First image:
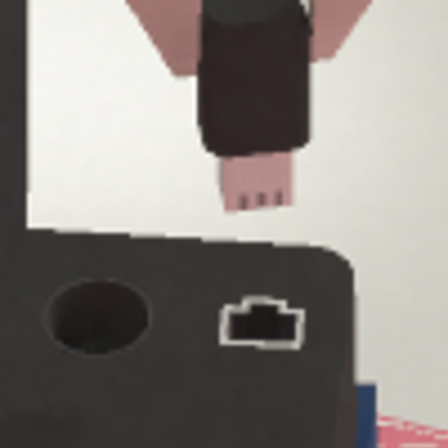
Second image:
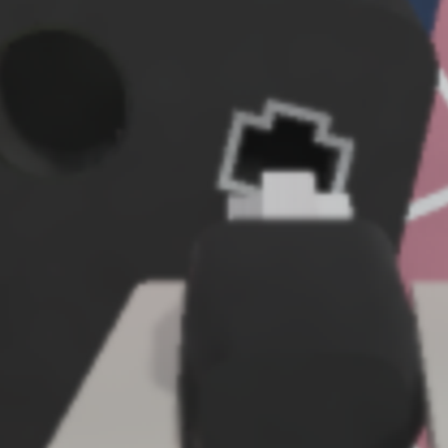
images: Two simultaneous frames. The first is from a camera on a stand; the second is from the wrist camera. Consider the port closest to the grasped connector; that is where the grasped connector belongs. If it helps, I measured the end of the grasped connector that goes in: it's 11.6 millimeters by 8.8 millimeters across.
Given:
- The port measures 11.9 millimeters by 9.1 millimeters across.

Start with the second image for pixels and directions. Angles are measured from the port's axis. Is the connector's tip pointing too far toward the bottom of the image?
No

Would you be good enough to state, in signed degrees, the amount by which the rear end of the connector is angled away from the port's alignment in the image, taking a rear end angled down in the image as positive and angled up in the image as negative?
+3°

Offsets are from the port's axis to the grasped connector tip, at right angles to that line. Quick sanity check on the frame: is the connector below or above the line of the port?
Above

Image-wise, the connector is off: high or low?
High

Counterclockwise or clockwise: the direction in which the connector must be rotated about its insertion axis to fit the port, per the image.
clockwise

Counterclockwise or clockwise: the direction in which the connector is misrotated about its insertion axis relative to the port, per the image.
counterclockwise
